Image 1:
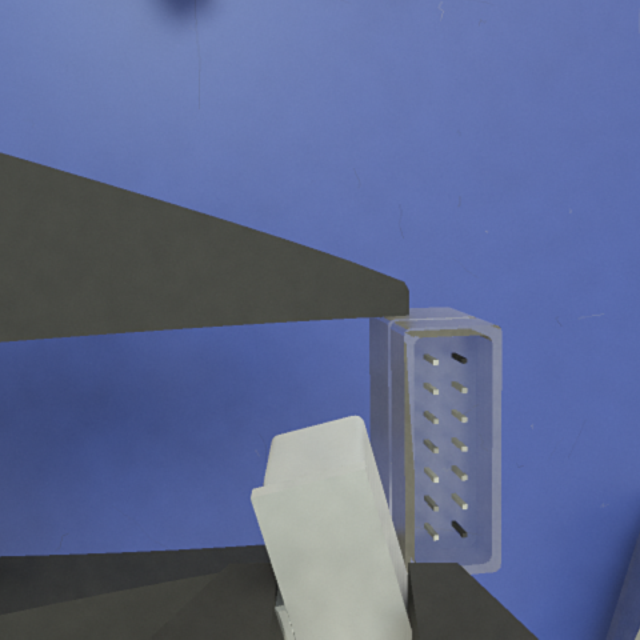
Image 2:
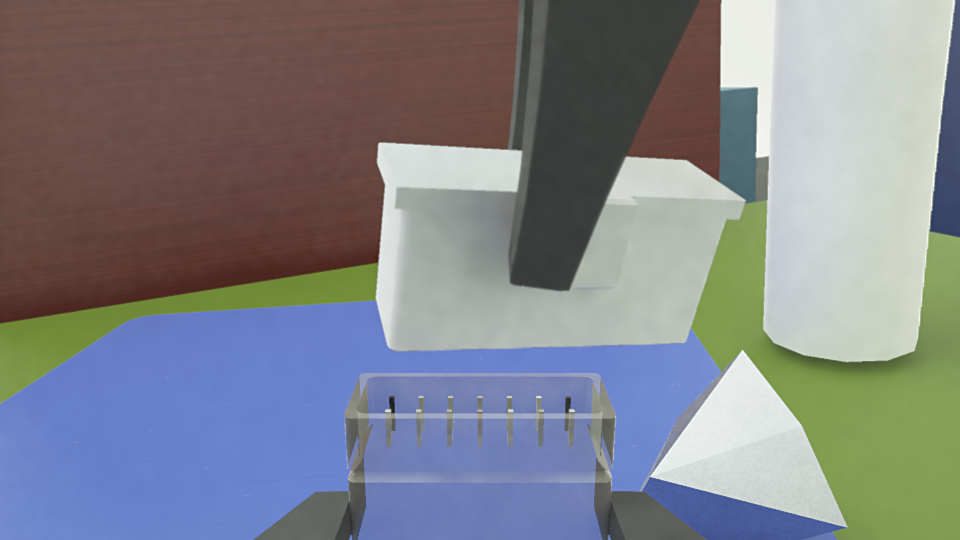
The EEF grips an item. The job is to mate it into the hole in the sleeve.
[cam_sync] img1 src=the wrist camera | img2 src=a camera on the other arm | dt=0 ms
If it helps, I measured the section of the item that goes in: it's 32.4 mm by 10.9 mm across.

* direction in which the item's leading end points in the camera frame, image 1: [-0.02, -0.23, 0.97]
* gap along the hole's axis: 17.6 mm
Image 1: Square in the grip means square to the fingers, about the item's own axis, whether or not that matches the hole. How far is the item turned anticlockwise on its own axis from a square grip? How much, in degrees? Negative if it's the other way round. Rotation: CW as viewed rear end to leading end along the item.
15.4
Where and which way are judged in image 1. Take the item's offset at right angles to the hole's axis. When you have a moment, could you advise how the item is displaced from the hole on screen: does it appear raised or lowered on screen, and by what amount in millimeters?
Lowered, 5.8 mm
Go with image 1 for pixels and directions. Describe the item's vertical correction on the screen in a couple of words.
Move it up
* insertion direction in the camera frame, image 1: [-0.21, -0.08, 0.98]
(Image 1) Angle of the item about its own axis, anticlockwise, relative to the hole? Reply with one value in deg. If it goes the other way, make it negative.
15.4
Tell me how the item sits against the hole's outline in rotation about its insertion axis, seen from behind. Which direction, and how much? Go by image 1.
Counterclockwise, 15.4 degrees
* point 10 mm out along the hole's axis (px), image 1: [477, 473]
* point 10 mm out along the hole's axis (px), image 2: [480, 326]
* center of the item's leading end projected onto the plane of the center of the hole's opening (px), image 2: [528, 464]
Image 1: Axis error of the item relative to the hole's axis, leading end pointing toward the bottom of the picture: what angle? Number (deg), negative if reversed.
-8.1
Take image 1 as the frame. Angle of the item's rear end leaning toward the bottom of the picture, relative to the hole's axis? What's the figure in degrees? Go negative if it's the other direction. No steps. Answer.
8.1
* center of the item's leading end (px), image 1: [352, 549]
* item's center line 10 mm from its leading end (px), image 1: [353, 596]
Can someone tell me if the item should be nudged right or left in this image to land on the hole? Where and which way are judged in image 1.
It should be nudged right.
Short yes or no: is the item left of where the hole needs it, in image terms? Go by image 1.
Yes
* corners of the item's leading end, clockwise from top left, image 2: [374, 295], [643, 294], [689, 345], [388, 353]
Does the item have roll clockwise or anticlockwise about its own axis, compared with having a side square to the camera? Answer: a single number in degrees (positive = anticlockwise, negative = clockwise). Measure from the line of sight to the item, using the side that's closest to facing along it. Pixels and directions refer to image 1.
14.3
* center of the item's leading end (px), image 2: [532, 320]
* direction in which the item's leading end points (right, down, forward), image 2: [-0.14, 0.88, 0.45]
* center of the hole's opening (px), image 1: [453, 452]
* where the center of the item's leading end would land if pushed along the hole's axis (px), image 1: [327, 501]
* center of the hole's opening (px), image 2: [480, 393]
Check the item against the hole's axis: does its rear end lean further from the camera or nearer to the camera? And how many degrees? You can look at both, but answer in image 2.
10.7 degrees nearer
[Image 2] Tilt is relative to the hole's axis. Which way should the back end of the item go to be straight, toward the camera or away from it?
Away from the camera, by 10.7°.
